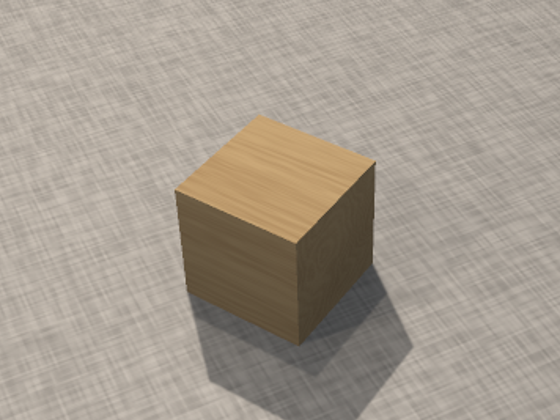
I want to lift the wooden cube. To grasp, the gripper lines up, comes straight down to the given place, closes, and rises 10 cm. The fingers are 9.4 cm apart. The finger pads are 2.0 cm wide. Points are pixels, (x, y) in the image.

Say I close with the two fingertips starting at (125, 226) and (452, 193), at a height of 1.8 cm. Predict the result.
It's held firmly, and lifts cleanly.
